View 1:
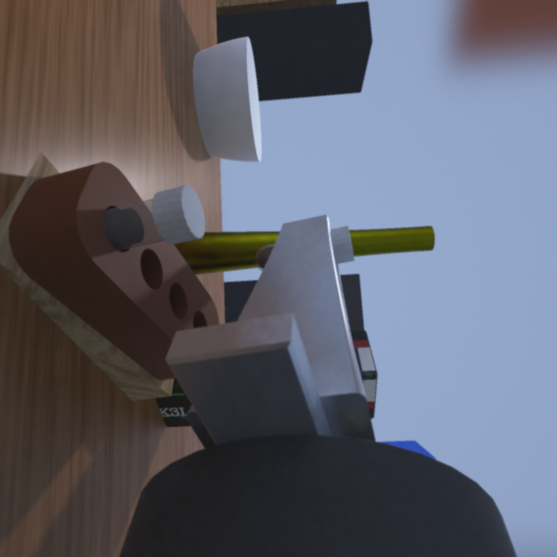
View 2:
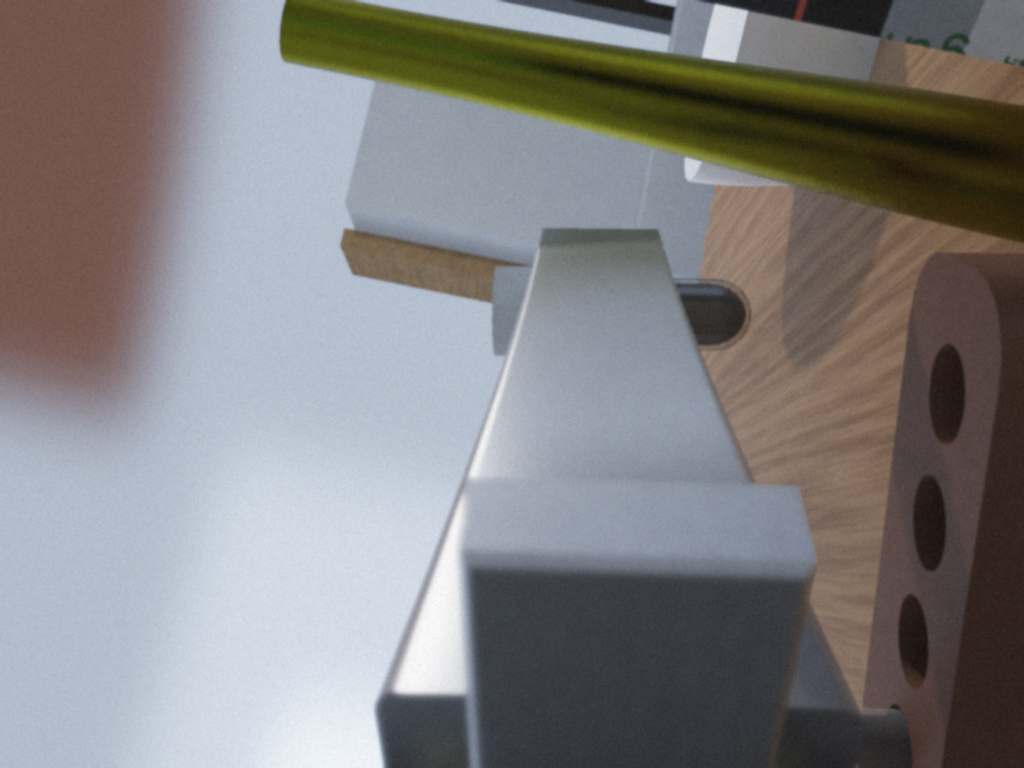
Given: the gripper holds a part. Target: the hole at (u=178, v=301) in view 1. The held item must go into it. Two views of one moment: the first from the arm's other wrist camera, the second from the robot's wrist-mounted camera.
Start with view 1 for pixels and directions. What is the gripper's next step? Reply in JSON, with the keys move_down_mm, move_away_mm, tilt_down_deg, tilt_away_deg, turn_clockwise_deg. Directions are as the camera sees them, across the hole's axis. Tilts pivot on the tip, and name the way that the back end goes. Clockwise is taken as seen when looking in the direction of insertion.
{"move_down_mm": 8.8, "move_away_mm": -33.3, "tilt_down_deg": 0, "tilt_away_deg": 0, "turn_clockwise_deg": 0}
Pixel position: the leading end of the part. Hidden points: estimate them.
(256, 261)
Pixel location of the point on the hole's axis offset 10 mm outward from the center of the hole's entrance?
(207, 296)
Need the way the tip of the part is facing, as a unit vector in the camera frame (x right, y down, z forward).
[-0.96, 0.18, 0.20]
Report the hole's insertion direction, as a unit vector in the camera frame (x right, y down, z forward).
[-0.96, 0.18, 0.20]
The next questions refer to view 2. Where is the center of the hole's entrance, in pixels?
(928, 522)
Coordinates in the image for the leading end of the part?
(750, 315)
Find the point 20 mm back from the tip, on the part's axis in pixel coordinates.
(614, 313)
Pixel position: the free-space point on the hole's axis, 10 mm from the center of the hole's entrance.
(848, 520)
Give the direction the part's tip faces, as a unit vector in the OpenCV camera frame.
[1.00, 0.02, -0.06]
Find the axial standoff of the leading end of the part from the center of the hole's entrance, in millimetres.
19.5
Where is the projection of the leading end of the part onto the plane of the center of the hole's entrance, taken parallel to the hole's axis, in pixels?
(884, 317)
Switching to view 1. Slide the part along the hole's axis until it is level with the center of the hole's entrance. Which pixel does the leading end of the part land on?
(210, 270)
